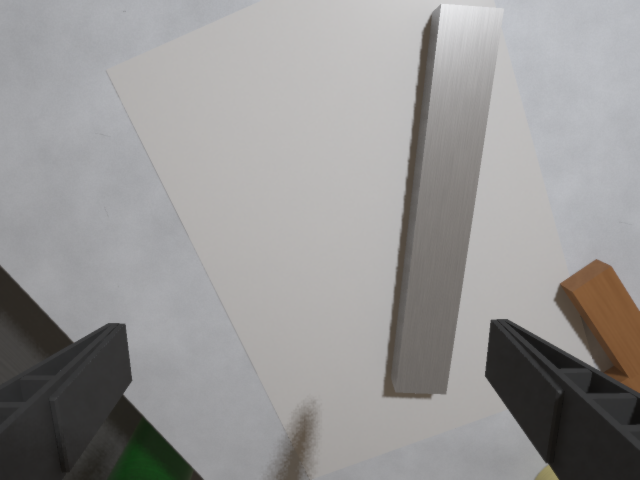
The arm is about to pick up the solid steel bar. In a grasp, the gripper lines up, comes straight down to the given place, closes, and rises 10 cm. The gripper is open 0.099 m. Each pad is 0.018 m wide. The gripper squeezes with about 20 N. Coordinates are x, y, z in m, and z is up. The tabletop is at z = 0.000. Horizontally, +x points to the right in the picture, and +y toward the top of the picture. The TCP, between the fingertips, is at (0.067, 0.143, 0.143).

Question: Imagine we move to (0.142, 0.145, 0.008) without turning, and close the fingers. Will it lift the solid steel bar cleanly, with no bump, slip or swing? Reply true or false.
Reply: true
